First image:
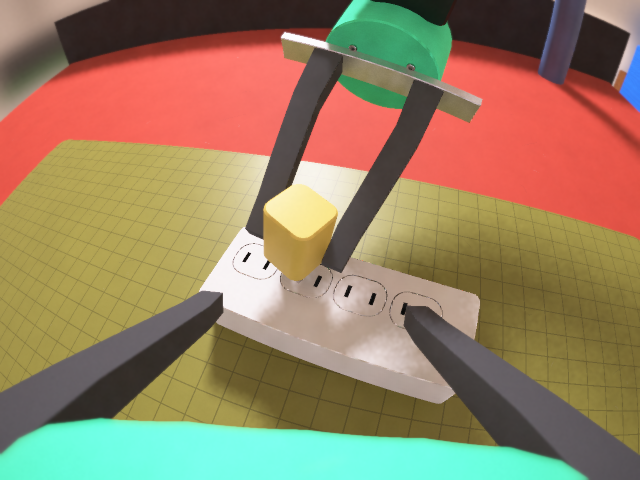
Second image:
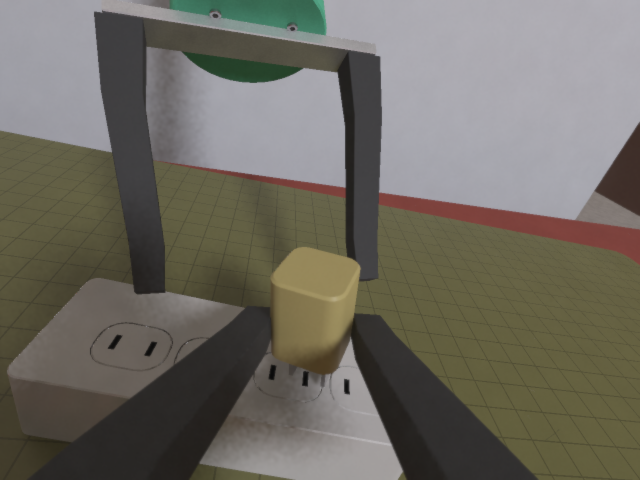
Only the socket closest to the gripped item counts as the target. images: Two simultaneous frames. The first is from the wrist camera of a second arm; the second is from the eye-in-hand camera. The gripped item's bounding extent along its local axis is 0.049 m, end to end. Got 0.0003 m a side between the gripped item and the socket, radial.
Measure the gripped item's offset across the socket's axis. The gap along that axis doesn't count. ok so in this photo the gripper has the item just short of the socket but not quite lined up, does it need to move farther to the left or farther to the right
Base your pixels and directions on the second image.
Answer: farther to the left

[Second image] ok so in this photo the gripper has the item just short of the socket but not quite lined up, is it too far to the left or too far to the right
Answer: too far to the right

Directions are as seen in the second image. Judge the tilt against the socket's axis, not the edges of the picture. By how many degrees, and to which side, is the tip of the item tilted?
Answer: 10° to the right

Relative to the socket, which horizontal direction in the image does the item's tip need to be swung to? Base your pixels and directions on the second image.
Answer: Left

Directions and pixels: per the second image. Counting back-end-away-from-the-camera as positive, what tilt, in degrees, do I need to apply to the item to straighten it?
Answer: 2 degrees

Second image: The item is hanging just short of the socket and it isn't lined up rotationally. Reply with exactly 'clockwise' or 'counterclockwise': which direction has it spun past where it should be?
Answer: clockwise

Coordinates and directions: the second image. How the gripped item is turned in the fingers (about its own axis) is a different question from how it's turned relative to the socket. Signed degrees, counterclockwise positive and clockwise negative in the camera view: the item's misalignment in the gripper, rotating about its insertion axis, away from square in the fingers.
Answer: -19°

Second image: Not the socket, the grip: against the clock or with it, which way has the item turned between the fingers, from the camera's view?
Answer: with

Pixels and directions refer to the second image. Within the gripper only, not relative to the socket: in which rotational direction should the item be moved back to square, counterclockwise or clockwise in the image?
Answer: Counterclockwise

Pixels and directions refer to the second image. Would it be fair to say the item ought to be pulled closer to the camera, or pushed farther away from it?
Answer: pulled

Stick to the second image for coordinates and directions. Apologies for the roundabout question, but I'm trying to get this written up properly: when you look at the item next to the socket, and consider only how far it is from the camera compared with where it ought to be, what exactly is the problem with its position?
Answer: It's too far from the camera
